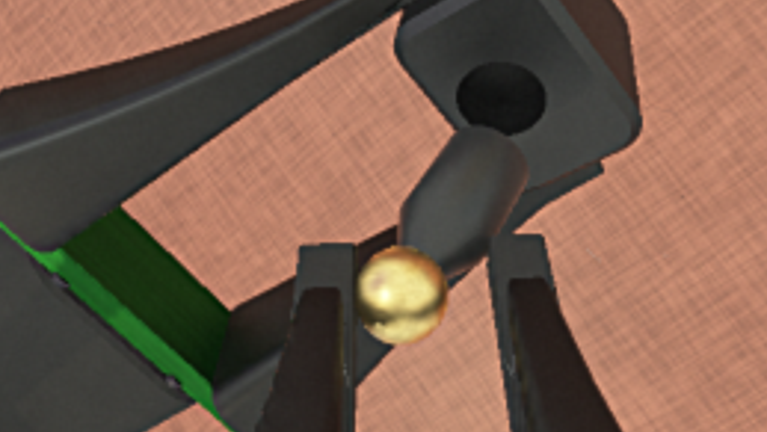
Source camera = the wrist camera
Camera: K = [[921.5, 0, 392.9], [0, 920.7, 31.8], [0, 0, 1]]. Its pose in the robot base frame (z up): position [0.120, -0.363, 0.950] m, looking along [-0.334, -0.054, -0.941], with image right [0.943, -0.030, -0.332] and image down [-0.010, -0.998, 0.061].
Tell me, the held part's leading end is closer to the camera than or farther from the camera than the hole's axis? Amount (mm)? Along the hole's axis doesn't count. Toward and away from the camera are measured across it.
farther, 3.1 mm

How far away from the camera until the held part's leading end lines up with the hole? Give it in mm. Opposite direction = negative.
-3.1

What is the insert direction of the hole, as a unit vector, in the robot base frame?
[-0.14, 0.46, -0.88]

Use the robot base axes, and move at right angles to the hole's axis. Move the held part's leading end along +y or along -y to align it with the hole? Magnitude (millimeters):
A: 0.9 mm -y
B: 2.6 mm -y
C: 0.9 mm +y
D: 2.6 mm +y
D

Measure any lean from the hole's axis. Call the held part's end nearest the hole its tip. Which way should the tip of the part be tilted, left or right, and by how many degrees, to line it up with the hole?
Left, 18.2 degrees

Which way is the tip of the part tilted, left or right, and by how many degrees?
Right, 18.2 degrees

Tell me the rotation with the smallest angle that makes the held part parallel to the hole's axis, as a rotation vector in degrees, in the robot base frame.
[3, 16, 8]
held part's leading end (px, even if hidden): [487, 161]
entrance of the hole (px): [501, 99]
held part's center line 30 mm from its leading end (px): [410, 280]
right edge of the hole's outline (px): [546, 104]
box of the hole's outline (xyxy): [456, 61, 546, 135]
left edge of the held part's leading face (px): [449, 149]
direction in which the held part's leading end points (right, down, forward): [0.45, -0.47, 0.76]
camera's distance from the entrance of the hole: 16.7 cm
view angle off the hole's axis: 34.7°
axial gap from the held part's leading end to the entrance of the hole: 13.9 mm
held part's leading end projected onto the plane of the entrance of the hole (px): [492, 113]
